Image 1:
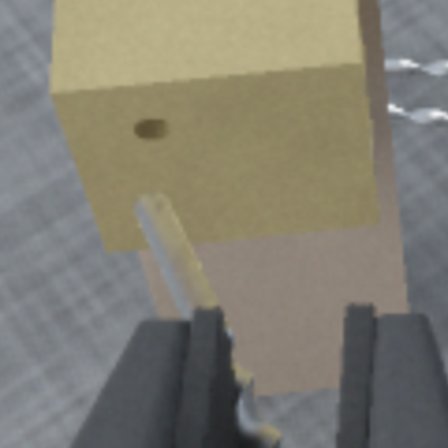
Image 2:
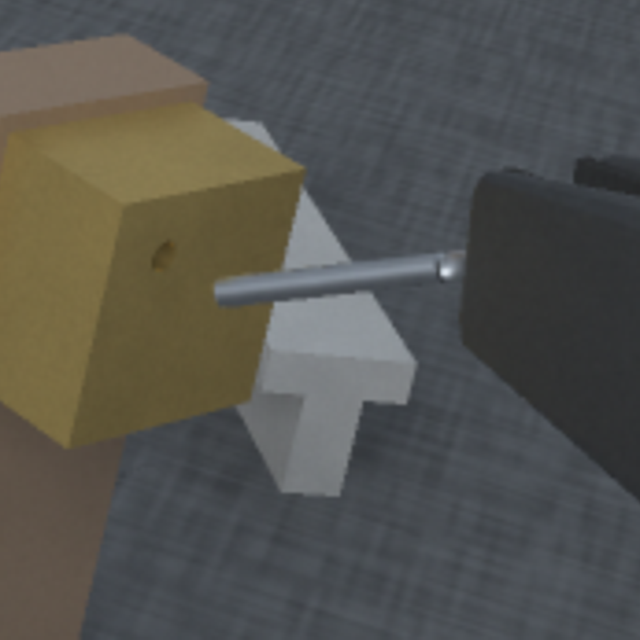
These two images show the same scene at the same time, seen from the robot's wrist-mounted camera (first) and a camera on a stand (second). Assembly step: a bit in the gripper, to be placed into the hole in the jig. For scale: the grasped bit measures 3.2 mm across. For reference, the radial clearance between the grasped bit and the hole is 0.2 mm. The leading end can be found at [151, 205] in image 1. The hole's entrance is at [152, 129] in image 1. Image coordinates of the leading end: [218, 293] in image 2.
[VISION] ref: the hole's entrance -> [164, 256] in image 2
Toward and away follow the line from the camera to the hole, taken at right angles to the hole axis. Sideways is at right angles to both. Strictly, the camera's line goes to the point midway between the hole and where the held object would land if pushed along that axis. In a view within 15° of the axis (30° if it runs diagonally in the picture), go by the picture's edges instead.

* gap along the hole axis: 8.5 mm
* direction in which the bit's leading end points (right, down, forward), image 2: [-0.85, 0.21, 0.49]
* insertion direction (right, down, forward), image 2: [-0.66, -0.30, 0.69]
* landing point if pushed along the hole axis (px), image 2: [163, 257]
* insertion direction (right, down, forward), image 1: [-0.12, -0.76, 0.64]
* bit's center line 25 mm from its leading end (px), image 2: [435, 268]
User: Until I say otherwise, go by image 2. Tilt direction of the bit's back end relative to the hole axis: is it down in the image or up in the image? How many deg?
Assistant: up, 33.7°
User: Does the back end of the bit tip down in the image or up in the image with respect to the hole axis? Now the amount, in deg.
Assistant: up, 33.7°
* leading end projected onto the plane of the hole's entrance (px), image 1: [152, 130]
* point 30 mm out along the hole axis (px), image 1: [149, 422]
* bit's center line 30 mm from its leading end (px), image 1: [228, 371]
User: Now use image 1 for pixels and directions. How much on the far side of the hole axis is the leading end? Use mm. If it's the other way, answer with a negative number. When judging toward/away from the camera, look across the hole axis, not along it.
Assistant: 0.1
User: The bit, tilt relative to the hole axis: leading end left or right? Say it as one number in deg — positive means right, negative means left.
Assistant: -11.4
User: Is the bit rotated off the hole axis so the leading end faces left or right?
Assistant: left
